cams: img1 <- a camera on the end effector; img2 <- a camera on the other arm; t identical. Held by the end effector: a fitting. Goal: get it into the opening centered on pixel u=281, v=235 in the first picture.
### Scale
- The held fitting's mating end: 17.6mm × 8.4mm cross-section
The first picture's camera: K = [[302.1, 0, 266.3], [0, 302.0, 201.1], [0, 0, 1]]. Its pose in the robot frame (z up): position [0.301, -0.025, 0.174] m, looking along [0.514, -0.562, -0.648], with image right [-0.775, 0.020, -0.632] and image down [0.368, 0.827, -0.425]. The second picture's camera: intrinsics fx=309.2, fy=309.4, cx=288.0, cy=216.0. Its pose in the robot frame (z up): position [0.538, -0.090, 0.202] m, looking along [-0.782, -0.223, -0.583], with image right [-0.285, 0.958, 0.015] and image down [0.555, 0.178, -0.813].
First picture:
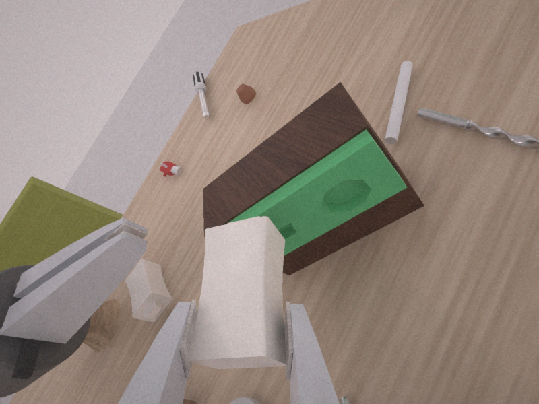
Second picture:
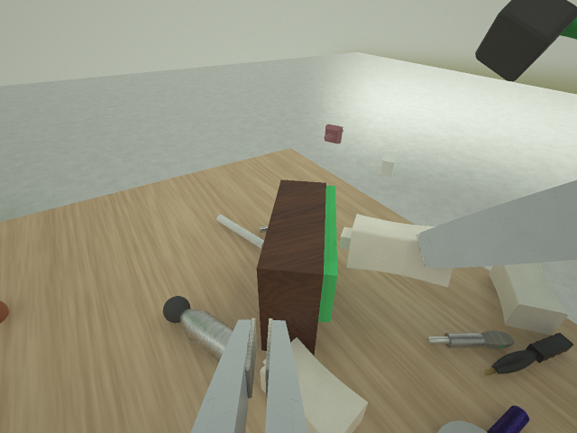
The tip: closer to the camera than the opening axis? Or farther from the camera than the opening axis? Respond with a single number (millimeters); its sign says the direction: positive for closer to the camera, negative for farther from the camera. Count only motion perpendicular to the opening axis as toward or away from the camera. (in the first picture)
20
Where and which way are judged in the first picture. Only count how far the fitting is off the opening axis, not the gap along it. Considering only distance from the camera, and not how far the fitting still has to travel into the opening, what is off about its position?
It is too close to the camera
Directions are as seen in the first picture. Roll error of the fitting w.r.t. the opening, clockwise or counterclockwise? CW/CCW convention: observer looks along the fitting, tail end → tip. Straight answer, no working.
Clockwise
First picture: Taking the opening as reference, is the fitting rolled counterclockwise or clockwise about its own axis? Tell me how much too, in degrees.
Clockwise, 17.2°
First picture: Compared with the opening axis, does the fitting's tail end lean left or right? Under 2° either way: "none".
Left
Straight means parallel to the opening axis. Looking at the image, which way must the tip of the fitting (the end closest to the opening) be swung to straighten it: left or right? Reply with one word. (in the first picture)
left
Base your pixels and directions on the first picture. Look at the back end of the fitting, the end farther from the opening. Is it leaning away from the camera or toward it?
Away
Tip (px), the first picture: (246, 223)
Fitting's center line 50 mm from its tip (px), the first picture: (240, 334)
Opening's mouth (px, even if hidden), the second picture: (333, 264)
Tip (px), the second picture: (341, 237)
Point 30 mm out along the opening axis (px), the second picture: (378, 268)
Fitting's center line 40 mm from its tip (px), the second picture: (410, 249)
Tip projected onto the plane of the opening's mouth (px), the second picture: (337, 237)
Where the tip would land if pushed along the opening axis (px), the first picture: (246, 219)
